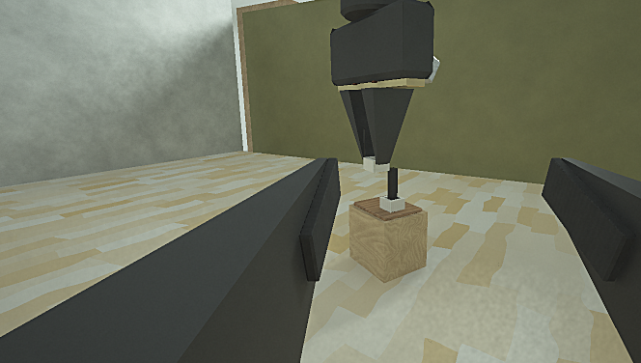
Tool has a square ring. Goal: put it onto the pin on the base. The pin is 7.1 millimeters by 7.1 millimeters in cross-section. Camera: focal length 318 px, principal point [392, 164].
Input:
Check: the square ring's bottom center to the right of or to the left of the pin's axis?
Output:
Left
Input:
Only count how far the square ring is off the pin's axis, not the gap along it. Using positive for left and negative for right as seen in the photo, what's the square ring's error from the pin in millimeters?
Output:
+15.4 mm
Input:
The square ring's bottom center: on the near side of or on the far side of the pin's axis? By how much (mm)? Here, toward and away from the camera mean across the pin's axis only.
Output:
Can't tell exactly from this view: probably between 18.0 mm to the near side and 1.0 mm to the far side. I'd look again from closer, or from another side.
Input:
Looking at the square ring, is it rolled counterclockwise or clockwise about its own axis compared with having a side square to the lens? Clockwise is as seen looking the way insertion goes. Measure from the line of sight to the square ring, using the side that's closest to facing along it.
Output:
Counterclockwise
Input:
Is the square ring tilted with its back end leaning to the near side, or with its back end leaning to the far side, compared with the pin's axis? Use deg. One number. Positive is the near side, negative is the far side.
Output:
2
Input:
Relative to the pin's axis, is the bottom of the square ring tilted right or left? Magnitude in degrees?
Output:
Left, 1°
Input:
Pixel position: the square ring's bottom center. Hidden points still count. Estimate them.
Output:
[376, 169]
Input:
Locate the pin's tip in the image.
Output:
[392, 168]
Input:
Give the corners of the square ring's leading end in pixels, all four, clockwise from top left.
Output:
[363, 168], [379, 166], [389, 170], [373, 173]
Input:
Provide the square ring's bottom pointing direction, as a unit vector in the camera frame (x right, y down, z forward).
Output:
[-0.03, 0.97, 0.23]
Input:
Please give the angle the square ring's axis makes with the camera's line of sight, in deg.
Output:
76°
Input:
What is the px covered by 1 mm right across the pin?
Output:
1.0
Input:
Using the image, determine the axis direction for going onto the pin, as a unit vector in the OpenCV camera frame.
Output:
[-0.01, 0.98, 0.19]
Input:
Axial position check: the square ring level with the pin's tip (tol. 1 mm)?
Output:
Yes
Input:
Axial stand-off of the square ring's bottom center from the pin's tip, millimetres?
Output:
0.6 mm
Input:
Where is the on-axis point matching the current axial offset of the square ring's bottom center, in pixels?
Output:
[392, 167]
